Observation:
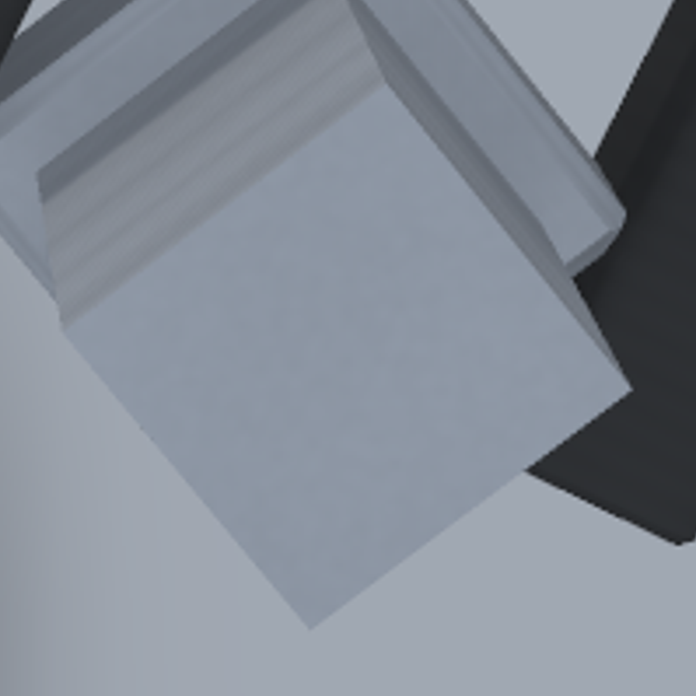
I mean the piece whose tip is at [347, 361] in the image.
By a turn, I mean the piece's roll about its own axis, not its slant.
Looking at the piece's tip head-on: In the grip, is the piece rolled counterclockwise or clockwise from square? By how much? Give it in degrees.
24.7 deg clockwise
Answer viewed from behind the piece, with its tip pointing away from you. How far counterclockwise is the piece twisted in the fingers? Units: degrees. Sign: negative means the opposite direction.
24.7
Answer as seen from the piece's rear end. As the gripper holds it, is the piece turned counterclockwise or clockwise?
counterclockwise
